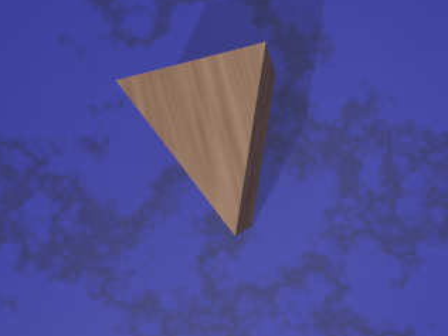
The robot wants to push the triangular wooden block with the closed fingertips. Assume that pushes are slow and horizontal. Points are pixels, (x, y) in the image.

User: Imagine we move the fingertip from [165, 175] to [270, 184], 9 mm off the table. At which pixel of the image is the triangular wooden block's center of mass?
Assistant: [218, 127]

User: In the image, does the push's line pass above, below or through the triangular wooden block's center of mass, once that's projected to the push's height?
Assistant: Below it

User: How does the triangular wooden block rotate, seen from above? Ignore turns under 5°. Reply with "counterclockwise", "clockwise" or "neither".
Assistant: counterclockwise
